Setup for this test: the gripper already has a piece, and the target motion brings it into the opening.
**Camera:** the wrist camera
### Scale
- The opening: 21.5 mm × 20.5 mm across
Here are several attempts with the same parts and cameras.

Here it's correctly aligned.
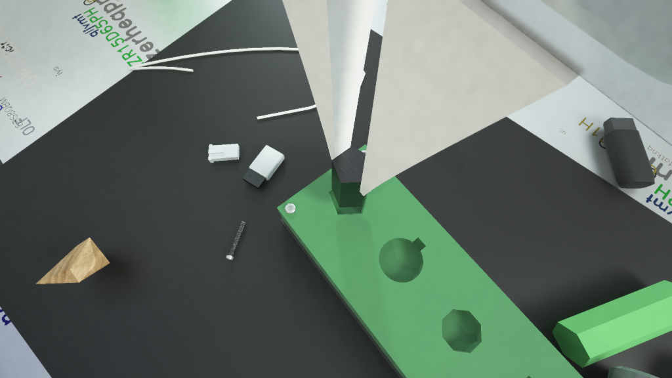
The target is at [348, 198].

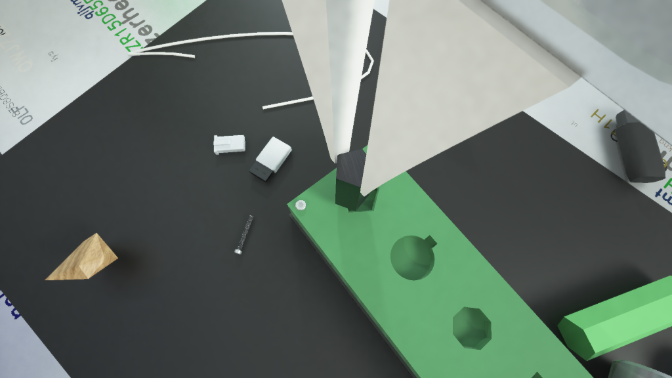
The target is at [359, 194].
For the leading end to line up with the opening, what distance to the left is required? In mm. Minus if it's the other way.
-4.9
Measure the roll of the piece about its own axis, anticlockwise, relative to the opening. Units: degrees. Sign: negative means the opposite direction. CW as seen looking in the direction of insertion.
-23.7
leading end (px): [350, 194]
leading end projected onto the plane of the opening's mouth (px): [349, 197]
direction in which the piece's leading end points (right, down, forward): [-0.01, 0.36, 0.93]

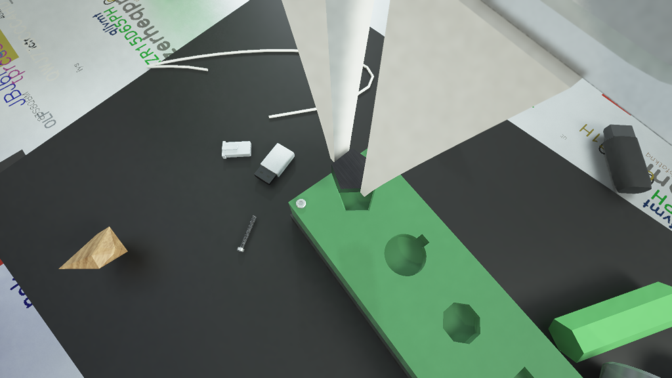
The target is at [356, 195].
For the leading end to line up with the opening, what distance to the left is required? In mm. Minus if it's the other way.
-6.1
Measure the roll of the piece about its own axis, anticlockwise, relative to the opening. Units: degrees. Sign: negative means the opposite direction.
1.4
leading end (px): [348, 177]
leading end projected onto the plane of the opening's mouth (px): [347, 189]
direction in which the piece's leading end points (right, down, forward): [-0.01, 0.06, 1.00]

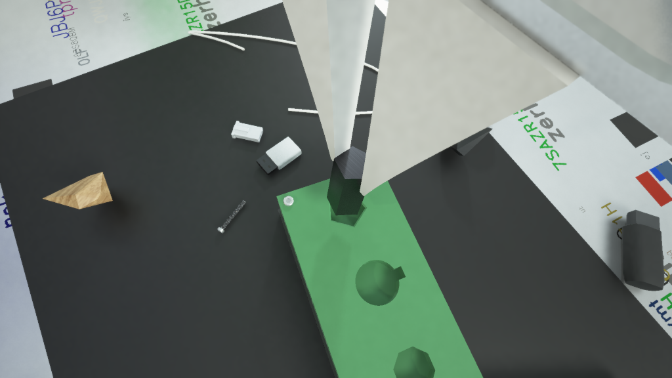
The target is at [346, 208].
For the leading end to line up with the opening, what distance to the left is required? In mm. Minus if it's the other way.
-1.8
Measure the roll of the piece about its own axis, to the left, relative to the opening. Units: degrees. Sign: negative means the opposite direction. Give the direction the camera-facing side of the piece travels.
-20.2
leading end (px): [344, 201]
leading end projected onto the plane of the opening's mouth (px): [342, 209]
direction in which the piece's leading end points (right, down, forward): [-0.11, 0.52, 0.85]

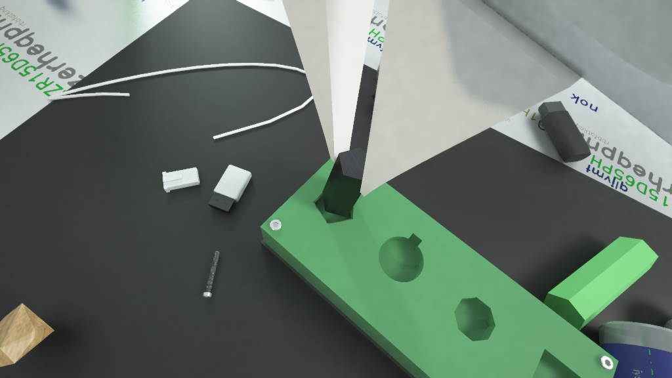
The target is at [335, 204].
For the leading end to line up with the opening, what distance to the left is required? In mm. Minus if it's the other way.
1.0
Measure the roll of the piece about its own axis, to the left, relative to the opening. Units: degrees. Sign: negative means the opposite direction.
24.6
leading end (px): [338, 201]
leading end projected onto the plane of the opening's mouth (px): [337, 202]
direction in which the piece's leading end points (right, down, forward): [-0.24, 0.51, 0.82]

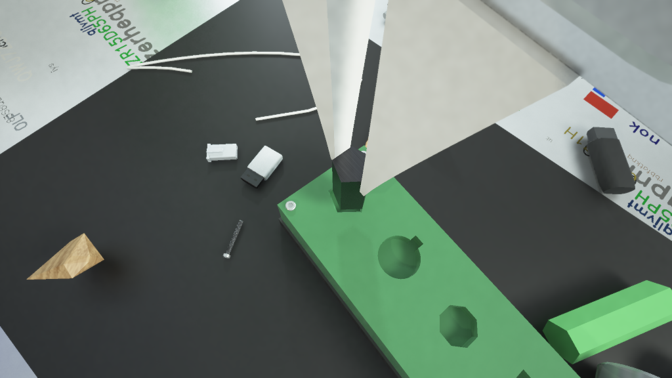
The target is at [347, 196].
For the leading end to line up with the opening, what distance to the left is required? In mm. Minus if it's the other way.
1.2
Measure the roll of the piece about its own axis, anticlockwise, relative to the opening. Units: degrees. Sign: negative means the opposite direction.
0.0
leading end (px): [350, 195]
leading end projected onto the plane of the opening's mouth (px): [348, 202]
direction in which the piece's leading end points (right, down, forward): [0.01, 0.40, 0.91]

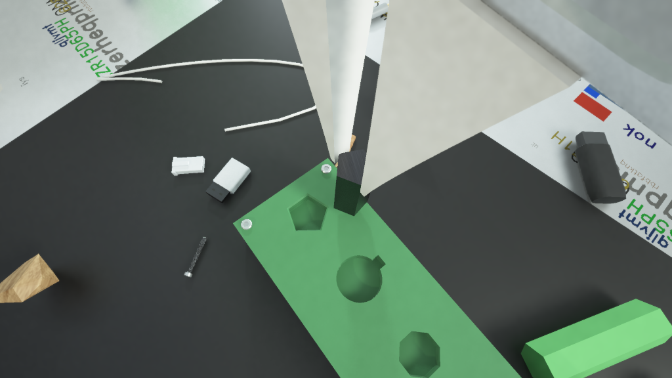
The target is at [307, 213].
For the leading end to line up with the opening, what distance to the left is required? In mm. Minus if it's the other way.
22.8
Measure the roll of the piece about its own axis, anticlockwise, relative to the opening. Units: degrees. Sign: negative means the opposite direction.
-25.1
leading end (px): [349, 199]
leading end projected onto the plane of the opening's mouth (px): [348, 203]
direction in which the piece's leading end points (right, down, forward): [-0.04, 0.46, 0.89]
